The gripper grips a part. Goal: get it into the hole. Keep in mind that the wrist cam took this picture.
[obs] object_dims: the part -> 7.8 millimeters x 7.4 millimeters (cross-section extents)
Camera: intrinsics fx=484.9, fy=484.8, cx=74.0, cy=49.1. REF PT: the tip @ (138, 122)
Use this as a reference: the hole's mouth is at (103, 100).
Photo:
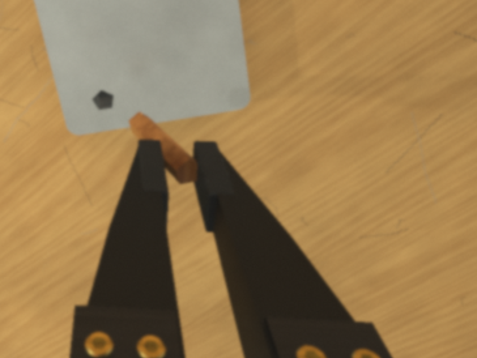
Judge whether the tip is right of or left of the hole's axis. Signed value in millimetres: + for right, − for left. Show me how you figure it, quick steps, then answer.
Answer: Tip at (138, 122), hole at (103, 100)
Gap along the axis ≈ 22.3 mm
Pushed straight in, it lands at (136, 95)
Its miss has a component of 33.1 px right
Scale that way ≈ 2.62 px/mm
Offset = 33.1 / 2.62 = 12.6 mm
Final answer: 12.6
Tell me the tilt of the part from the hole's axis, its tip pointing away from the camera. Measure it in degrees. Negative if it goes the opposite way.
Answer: 3
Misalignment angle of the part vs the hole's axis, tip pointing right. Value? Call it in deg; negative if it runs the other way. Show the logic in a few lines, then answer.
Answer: Tip at (138, 122)
30 mm back along its center line: (180, 164)
If it were straight, that would be at (143, 172)
The difference has a component of 38.2 px right
At about 3.61 px/mm, that's 38.2 / 3.61 = 10.6 mm
Its rear end leans asin(10.6 / 30) = 21° that way, so its tip points left
Final answer: -21
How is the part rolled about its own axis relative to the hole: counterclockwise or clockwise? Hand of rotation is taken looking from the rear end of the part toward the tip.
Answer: Clockwise
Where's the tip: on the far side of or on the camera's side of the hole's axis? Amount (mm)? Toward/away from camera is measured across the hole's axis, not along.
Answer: Camera's side, 2.3 mm
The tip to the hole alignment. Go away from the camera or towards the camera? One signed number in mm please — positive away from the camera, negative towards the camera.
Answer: 2.3
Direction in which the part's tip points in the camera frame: [-0.27, -0.25, 0.93]
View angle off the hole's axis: 25°
